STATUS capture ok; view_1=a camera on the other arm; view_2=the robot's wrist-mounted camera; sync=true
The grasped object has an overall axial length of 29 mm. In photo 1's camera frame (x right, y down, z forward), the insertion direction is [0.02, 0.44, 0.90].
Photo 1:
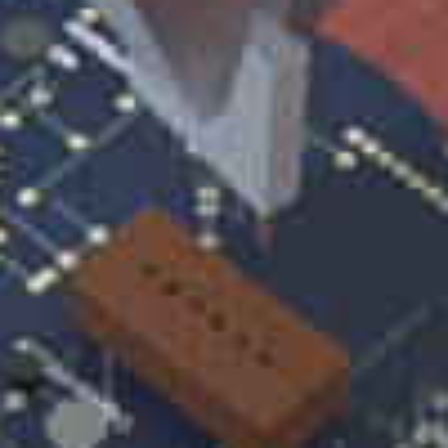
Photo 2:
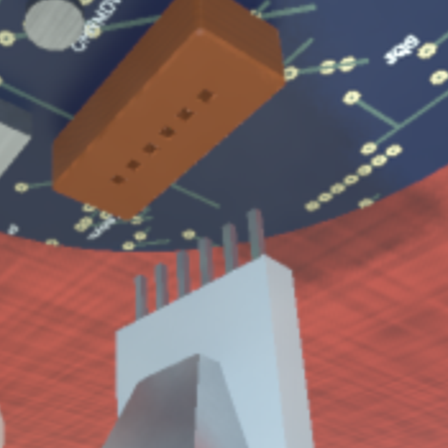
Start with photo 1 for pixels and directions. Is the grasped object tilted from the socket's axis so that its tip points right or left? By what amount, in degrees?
Left, 1°
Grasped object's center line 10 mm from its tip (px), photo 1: (213, 124)
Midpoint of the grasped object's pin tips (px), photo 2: (193, 247)
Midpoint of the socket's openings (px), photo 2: (158, 142)
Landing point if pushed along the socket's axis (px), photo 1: (211, 288)
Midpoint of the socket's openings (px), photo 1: (208, 313)
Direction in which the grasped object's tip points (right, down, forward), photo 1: [0.00, 0.44, 0.90]
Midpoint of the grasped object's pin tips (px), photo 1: (211, 189)
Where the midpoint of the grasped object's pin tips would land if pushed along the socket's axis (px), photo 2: (185, 140)
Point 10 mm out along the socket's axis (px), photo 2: (161, 205)
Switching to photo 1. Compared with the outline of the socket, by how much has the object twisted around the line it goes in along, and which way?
Clockwise, 7°.
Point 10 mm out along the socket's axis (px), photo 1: (207, 254)
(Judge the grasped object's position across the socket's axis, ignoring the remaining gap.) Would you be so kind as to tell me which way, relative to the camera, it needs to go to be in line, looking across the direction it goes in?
Toward the camera
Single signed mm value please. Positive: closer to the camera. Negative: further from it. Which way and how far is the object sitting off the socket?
-3.4
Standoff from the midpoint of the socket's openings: 16.4 mm
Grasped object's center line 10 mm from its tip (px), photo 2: (198, 322)
